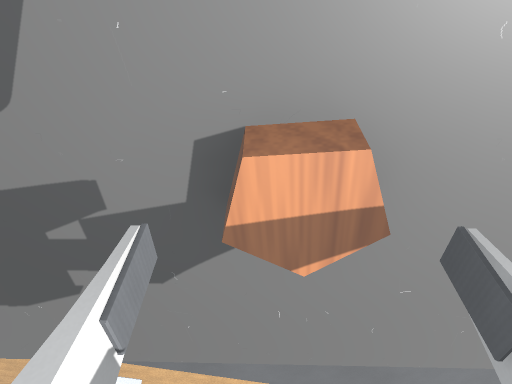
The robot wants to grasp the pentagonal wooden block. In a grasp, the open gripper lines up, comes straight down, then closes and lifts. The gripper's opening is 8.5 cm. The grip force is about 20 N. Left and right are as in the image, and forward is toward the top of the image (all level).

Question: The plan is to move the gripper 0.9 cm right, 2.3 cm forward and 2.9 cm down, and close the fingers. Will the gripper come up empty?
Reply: No.
